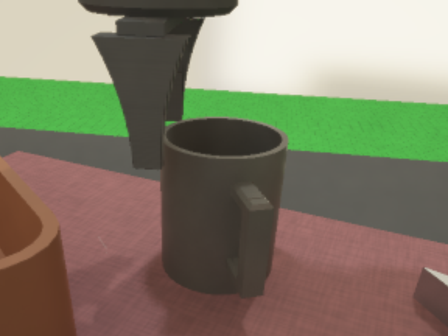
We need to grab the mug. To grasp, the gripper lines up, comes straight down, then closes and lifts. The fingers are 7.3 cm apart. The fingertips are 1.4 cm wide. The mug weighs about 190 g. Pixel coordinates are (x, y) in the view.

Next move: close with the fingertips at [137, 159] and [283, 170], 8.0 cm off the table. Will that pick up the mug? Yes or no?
No
